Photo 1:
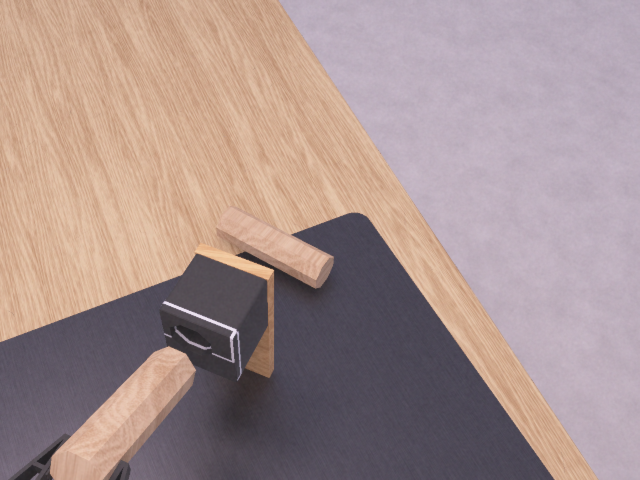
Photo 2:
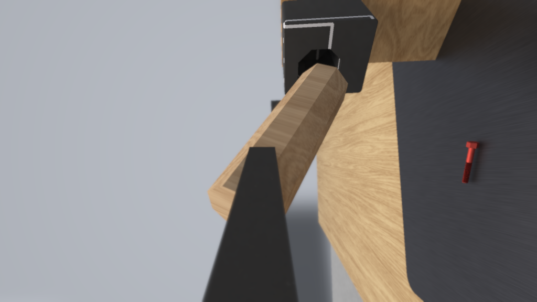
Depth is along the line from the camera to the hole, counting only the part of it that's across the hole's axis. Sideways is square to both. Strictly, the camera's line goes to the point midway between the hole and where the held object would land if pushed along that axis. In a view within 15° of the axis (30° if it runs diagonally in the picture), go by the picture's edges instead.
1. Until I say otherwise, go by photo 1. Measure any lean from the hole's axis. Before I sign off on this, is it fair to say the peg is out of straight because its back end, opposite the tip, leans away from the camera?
No

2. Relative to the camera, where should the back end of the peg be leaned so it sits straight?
Away from the camera

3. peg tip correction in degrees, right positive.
-7

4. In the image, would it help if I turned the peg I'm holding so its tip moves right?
No

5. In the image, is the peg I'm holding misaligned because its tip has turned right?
Yes
